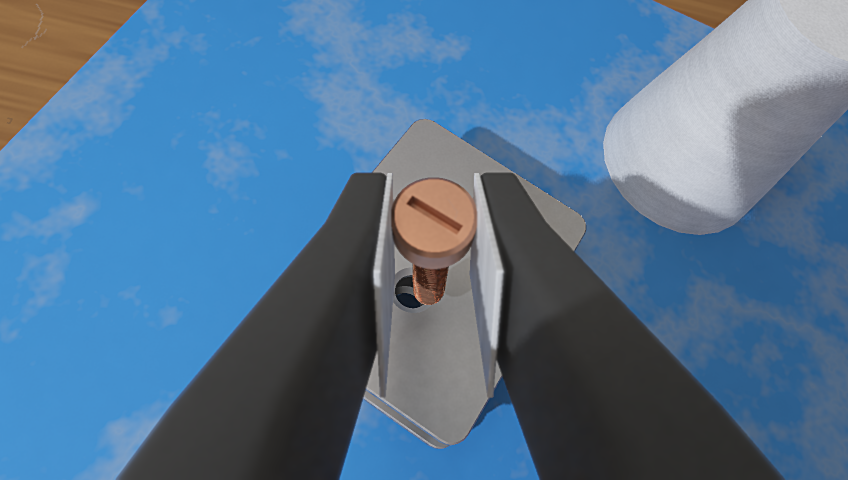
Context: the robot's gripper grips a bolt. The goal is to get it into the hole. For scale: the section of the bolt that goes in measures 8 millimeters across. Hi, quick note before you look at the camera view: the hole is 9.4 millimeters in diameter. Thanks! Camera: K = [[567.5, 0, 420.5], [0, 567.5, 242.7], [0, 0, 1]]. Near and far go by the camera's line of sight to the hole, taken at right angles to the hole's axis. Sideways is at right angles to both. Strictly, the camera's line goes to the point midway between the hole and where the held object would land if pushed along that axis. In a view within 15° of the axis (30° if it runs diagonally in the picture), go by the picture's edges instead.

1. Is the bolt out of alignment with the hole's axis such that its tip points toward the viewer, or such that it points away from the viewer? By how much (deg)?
6° away
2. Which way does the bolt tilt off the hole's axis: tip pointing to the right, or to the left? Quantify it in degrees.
6° right
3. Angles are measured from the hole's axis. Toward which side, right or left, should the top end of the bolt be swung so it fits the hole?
right
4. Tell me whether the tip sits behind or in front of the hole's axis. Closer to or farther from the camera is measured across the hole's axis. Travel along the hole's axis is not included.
in front
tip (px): (428, 290)
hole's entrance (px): (412, 289)
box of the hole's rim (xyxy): [395, 273, 430, 306]
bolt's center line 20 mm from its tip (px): (430, 264)
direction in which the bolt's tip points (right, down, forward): [-0.01, 0.35, 0.94]
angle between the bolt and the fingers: 49°
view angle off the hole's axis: 20°
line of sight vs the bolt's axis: 16°
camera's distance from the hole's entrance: 15.2 cm
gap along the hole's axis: 10 mm
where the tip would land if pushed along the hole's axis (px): (422, 301)
